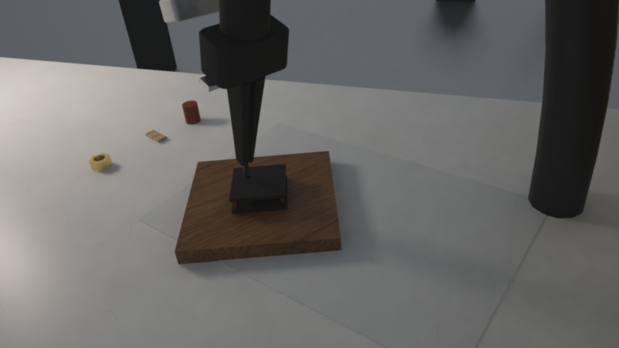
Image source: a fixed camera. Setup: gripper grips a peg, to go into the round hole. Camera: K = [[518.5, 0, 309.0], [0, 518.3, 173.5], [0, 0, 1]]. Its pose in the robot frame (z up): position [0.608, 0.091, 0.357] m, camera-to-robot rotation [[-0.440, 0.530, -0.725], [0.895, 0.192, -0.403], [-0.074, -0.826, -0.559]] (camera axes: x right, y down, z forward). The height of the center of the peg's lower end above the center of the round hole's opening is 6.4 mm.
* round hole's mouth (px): (248, 177)
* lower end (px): (245, 174)
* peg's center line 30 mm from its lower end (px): (246, 158)
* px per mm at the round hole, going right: 0.8
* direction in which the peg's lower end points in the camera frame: [-0.11, 0.61, 0.78]
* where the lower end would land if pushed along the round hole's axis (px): (246, 178)
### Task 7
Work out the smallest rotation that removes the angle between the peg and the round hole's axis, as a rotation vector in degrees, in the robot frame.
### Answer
[17, -12, 0]
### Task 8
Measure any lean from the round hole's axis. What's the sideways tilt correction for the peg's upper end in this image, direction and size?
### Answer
Left, 7°
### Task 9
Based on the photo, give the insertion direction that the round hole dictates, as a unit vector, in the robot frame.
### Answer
[0.00, 0.00, -1.00]
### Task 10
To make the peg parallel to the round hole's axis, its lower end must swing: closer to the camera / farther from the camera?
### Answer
closer
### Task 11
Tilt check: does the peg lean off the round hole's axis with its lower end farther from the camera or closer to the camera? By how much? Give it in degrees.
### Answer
farther, 20°
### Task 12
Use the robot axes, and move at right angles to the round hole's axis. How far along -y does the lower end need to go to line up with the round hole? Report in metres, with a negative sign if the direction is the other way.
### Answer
-0.0007
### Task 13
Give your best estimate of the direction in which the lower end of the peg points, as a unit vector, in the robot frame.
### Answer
[-0.20, -0.29, -0.94]
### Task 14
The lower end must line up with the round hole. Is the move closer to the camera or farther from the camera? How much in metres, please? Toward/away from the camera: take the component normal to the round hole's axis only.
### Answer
Hard to tell from this view: probably between 0.0050 m closer and 0.0050 m farther. I'd look again from closer, or from another side.
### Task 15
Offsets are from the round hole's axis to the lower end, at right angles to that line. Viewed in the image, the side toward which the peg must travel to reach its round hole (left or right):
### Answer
Right
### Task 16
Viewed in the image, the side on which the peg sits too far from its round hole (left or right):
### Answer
Left
